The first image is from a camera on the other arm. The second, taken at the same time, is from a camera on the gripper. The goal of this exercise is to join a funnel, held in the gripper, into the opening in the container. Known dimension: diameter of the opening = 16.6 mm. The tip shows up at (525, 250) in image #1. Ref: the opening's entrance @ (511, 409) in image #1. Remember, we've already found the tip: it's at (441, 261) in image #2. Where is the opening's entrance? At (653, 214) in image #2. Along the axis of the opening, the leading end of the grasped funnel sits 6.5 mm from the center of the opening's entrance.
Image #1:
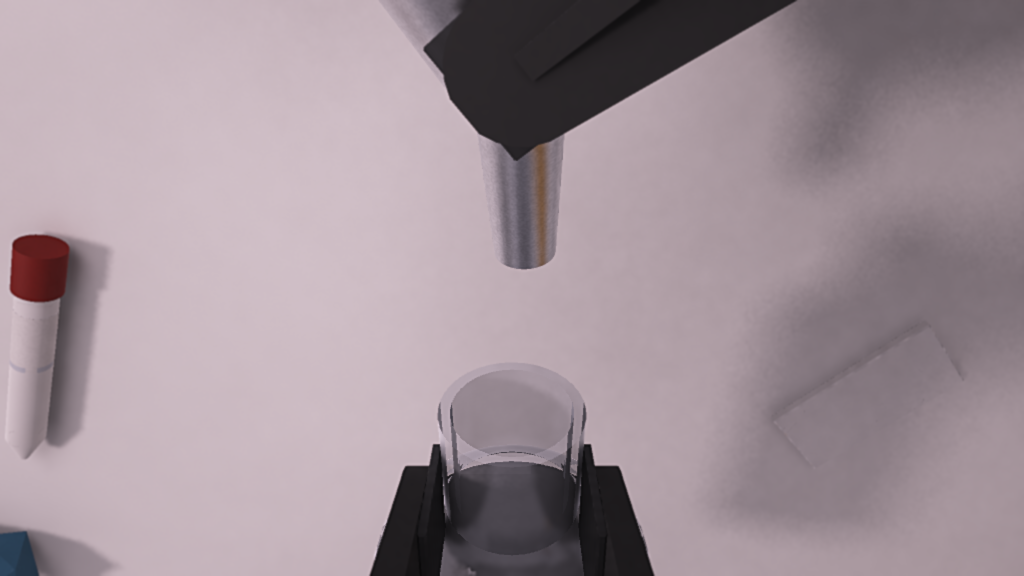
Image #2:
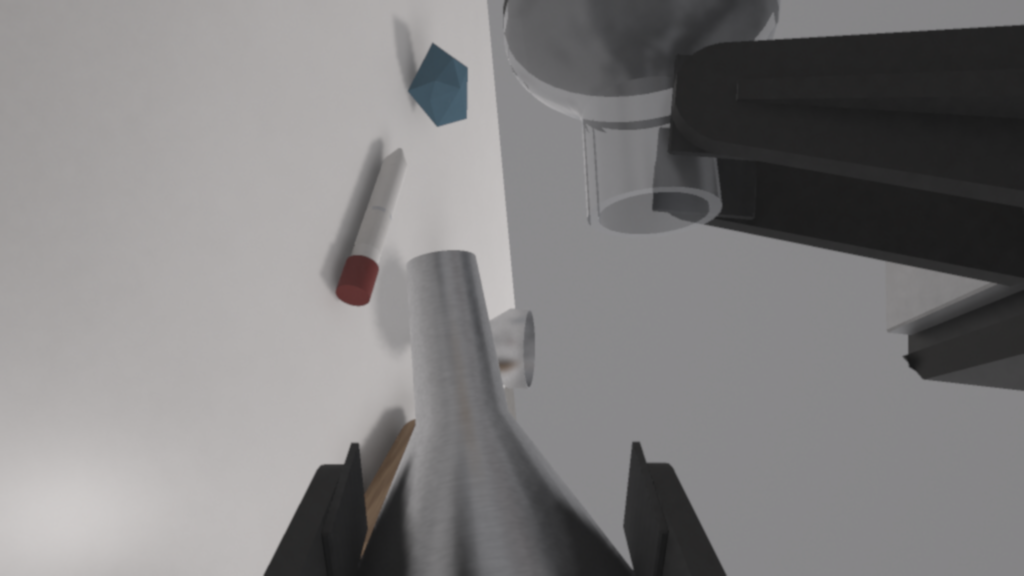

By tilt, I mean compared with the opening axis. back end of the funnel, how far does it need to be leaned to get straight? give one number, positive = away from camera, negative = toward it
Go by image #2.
-2°
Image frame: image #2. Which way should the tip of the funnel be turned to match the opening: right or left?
Right
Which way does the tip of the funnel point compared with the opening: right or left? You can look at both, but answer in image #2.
Left
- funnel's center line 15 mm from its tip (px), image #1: (522, 173)
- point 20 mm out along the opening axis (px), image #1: (511, 284)
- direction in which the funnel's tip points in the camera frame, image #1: [0.04, 0.76, 0.65]
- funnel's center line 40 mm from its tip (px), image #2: (479, 542)
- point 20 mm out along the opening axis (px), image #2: (664, 344)
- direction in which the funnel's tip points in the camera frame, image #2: [-0.16, -0.96, 0.24]
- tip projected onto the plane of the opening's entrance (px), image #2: (441, 221)
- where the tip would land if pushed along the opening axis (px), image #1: (524, 282)
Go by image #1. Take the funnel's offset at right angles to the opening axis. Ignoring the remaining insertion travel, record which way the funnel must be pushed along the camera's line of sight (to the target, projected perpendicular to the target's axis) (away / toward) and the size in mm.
Toward, 32.2 mm
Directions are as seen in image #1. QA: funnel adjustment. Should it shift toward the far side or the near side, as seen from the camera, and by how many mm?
Near side, 32.2 mm
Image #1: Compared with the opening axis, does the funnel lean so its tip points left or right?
right
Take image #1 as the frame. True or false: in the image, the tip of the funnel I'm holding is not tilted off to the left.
True
